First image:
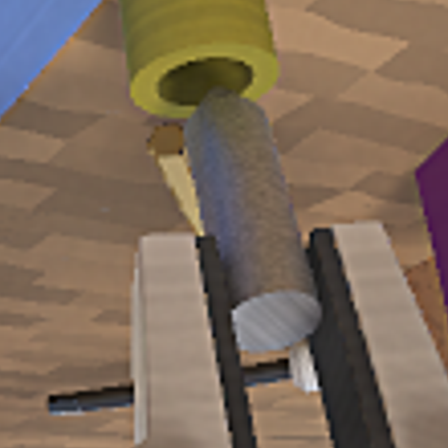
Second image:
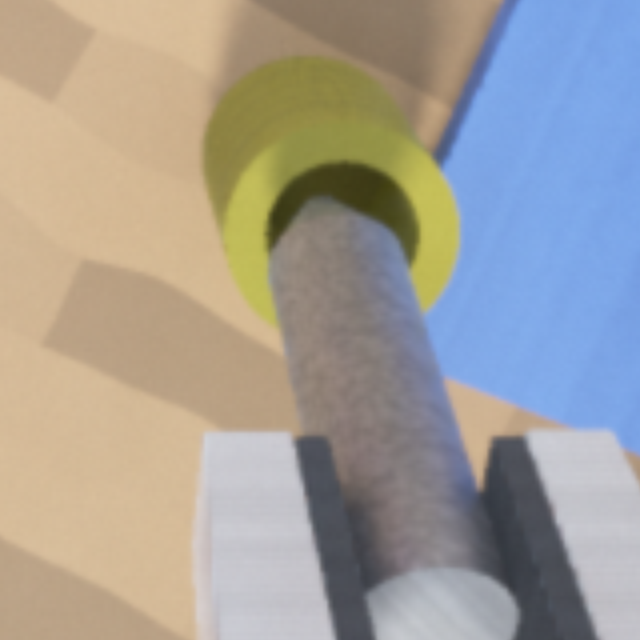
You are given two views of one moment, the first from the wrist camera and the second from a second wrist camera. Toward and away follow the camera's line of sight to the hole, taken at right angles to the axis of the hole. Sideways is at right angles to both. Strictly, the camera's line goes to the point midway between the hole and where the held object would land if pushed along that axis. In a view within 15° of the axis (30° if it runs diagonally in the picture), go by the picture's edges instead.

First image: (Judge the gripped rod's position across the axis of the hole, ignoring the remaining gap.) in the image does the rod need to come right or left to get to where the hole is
left
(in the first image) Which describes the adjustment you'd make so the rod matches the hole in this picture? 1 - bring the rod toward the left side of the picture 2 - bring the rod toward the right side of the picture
1
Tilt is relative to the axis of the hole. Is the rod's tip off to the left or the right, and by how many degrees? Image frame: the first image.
The left, 3°
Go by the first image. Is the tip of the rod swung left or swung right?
It's swung left.
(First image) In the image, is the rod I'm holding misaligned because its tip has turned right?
No
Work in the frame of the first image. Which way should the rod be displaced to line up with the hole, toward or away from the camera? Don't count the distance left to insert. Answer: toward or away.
toward
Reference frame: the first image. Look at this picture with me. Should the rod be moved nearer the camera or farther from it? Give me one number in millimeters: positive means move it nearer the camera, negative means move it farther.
+2.9 mm
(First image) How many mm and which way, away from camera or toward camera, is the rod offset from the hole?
2.9 mm away from the camera.
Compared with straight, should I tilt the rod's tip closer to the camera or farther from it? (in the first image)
Closer to the camera.
